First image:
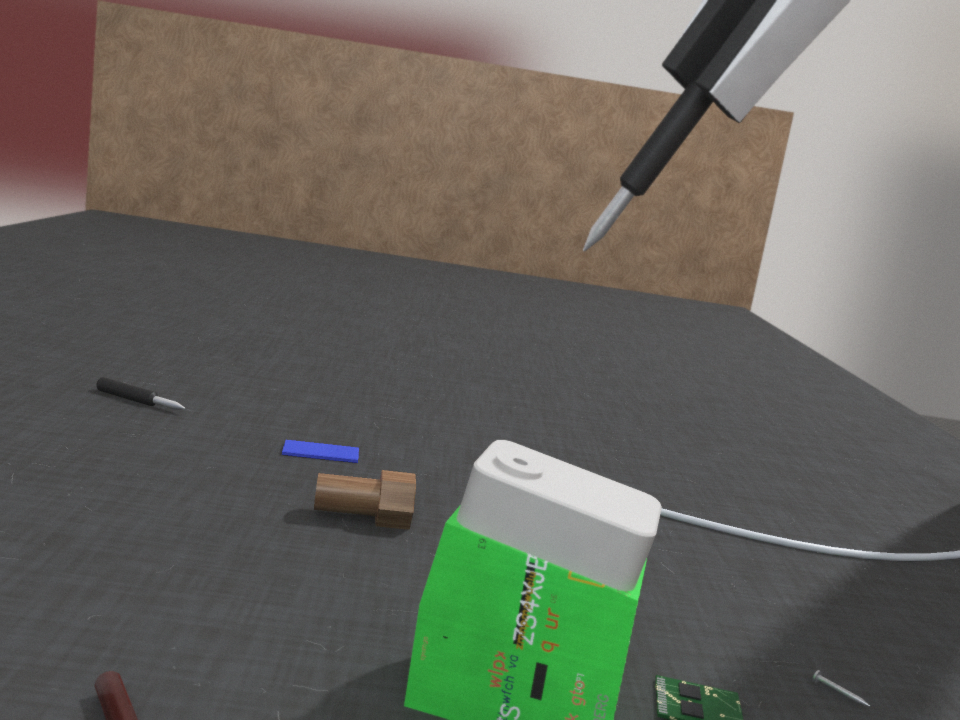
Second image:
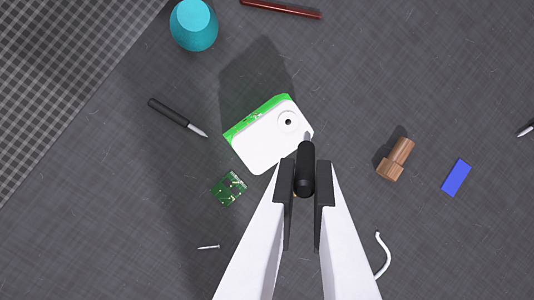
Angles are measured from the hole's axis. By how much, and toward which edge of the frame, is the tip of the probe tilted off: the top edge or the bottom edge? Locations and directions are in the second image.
14° toward the top edge

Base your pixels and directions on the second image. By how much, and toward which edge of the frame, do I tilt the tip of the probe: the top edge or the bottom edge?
14° toward the bottom edge

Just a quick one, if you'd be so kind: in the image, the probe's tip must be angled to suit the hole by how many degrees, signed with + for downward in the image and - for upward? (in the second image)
+14°

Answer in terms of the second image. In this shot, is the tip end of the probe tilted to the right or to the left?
It's tilted to the right.

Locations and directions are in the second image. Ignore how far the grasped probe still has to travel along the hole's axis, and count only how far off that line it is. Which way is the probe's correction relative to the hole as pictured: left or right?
Left

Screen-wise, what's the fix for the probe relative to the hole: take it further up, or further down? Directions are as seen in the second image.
Take it further down on the screen.

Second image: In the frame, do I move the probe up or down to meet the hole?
down

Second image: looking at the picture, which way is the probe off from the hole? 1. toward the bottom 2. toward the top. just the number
2
